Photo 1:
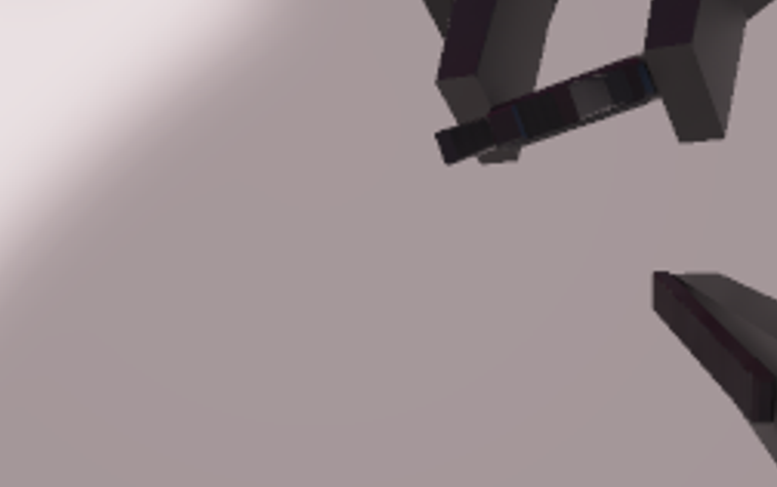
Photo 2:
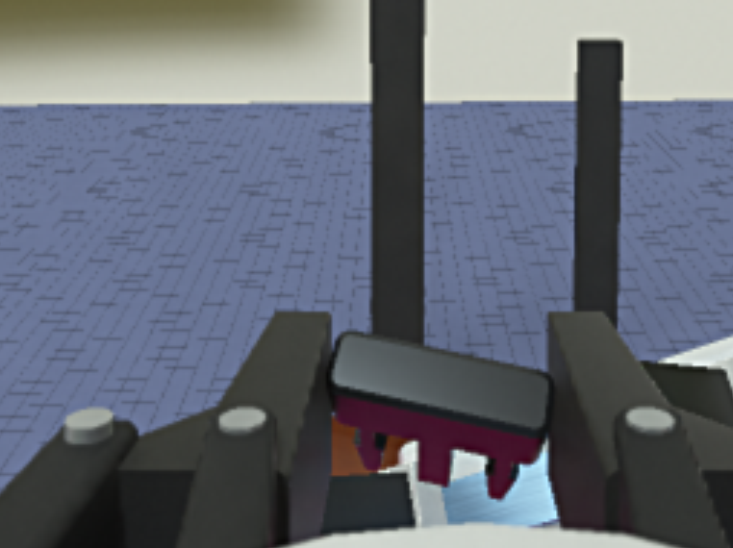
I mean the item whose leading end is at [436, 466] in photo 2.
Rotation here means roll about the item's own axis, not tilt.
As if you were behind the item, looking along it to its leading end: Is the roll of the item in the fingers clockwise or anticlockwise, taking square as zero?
clockwise
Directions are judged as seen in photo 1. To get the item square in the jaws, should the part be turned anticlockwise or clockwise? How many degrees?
clockwise, 12°
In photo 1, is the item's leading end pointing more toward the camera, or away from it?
toward
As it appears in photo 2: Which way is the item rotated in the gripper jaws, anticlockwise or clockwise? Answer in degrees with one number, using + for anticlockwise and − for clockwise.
-12
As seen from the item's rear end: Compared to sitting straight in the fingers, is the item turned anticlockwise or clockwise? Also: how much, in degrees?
clockwise, 12°
